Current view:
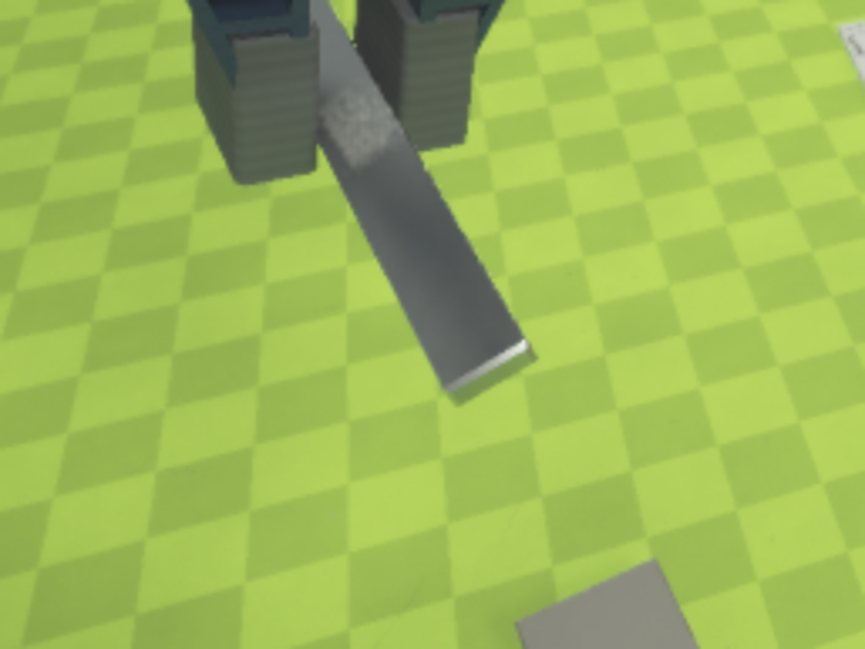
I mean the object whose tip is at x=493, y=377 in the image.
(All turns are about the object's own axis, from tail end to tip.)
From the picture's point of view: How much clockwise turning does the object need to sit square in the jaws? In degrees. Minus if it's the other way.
24
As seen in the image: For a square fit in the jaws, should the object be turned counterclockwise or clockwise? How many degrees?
clockwise, 24°
